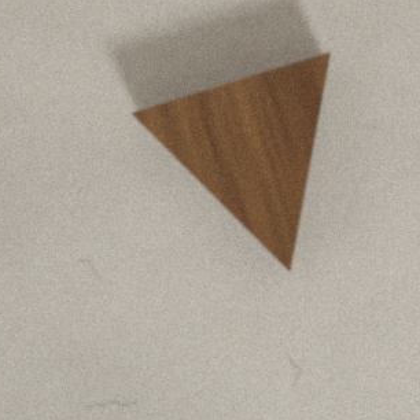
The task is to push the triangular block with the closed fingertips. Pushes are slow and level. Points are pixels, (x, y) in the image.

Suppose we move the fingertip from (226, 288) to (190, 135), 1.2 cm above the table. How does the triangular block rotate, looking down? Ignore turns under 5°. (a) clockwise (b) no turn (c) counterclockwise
a
